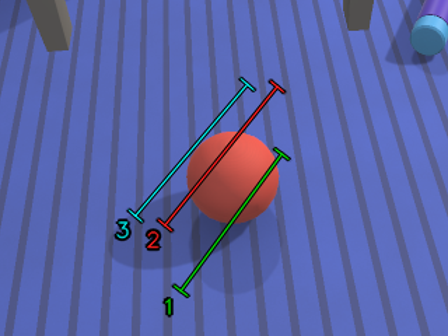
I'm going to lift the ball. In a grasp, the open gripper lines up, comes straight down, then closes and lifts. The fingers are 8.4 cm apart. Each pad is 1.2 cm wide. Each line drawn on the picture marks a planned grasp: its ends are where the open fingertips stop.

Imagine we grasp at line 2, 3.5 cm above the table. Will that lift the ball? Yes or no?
No
